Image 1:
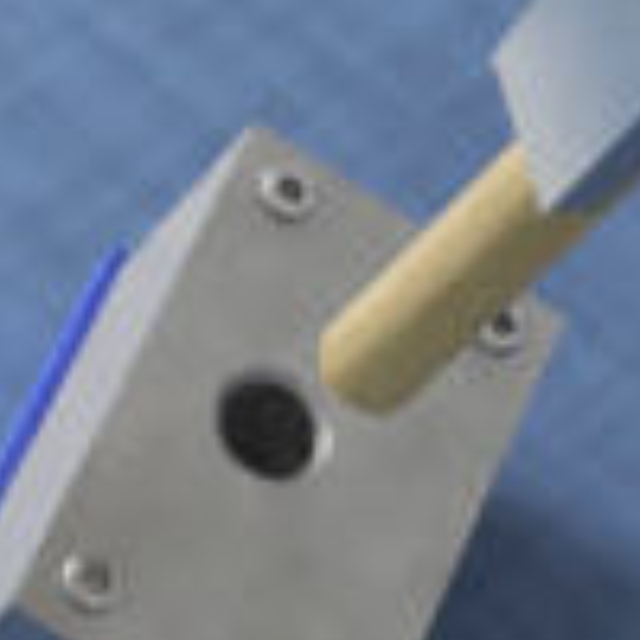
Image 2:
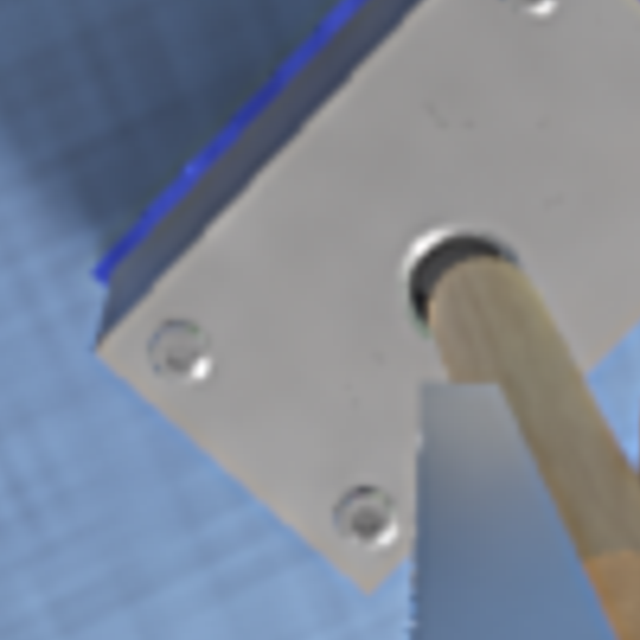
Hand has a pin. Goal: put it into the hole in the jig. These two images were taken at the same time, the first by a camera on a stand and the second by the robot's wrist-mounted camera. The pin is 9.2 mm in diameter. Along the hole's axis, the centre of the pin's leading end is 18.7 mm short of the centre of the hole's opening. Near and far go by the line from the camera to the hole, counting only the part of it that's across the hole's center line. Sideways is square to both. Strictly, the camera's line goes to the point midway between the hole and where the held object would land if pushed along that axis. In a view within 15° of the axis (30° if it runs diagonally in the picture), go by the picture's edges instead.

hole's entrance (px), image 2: (461, 287)
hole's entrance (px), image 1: (273, 425)
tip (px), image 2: (485, 312)
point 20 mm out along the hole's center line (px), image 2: (484, 345)
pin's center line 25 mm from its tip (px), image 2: (522, 398)
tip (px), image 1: (368, 365)
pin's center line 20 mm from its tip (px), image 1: (469, 266)
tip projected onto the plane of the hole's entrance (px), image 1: (280, 450)
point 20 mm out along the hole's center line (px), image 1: (367, 332)
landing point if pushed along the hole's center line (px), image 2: (463, 261)
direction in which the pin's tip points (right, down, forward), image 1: [-0.38, 0.48, 0.79]

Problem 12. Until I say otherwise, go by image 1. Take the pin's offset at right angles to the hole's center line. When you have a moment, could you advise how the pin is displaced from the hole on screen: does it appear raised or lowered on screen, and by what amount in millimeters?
Lowered, 2.0 mm
